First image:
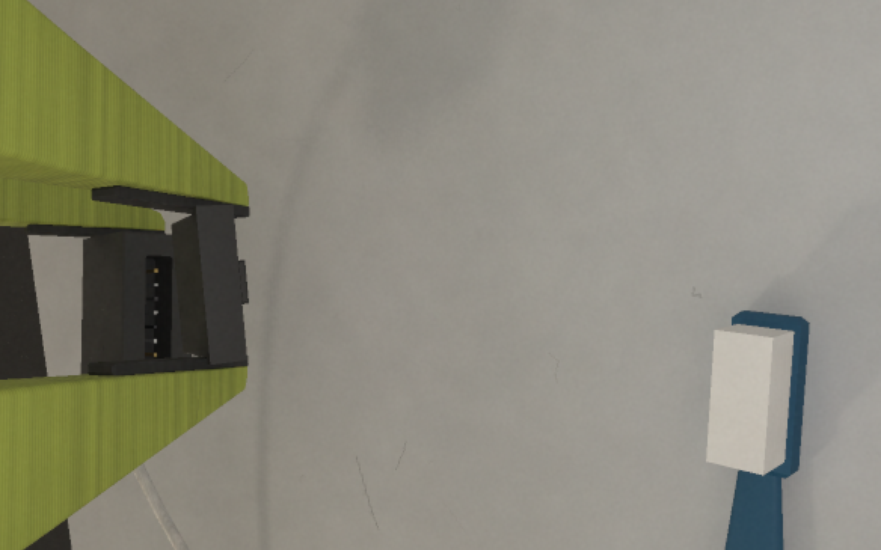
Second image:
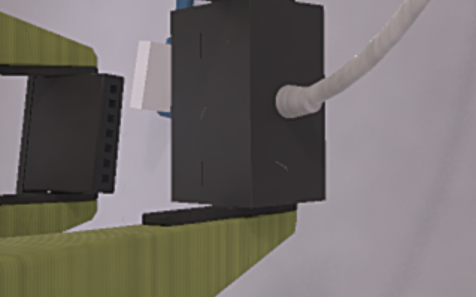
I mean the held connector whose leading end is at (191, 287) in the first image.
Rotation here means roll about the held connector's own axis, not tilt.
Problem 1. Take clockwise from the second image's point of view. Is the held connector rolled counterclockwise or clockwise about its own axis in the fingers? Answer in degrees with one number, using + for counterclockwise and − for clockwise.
-6

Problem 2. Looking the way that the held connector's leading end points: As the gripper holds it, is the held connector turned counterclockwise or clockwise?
counterclockwise

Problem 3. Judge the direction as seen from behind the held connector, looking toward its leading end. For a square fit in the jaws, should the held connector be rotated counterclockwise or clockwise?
clockwise

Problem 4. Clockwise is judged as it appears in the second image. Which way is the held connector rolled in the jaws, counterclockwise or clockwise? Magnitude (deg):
6° clockwise
